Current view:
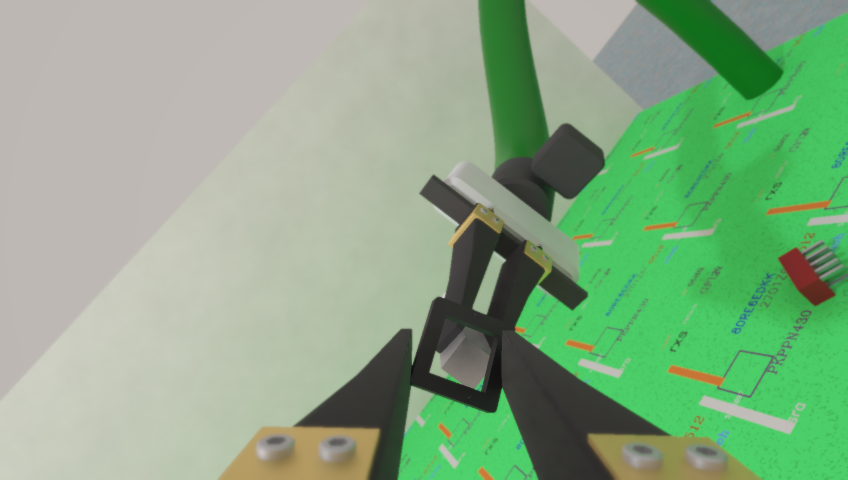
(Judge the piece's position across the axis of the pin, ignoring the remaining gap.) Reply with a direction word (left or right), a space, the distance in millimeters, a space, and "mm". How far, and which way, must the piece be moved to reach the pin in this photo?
right 2 mm

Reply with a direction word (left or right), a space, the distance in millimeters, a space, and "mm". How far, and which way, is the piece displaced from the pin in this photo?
left 2 mm

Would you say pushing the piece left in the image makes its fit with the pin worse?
Yes

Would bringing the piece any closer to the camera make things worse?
Yes

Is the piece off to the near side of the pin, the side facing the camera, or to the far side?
near

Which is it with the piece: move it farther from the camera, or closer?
Move it farther from the camera, 9 mm.

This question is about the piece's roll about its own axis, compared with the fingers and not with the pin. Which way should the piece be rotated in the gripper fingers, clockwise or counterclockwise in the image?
Counterclockwise

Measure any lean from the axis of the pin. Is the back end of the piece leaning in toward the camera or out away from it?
toward

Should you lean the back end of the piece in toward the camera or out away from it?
away

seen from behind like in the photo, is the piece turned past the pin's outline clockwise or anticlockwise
anticlockwise

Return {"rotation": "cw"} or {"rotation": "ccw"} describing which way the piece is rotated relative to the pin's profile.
{"rotation": "ccw"}

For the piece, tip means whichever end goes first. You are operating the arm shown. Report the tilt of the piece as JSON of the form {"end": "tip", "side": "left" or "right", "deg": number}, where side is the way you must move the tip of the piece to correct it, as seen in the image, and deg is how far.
{"end": "tip", "side": "right", "deg": 22}

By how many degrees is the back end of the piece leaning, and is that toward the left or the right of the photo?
22°, toward the right.
